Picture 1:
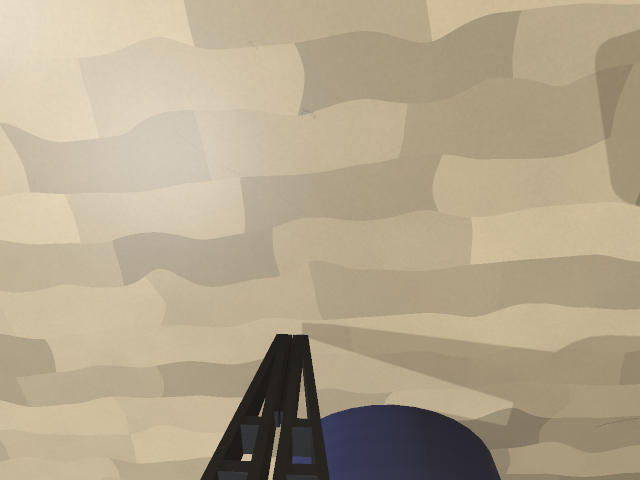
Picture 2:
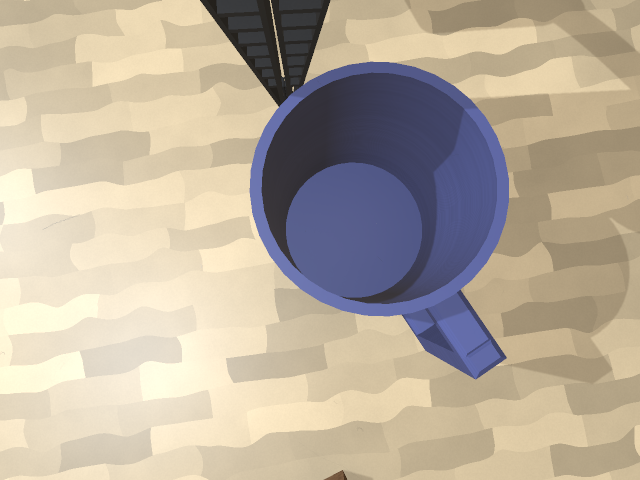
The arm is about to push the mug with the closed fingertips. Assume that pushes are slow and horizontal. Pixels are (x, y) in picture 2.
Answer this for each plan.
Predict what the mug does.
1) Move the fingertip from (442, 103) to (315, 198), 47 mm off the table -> It slides, and turns counterclockwise by about 50° (seen from above).
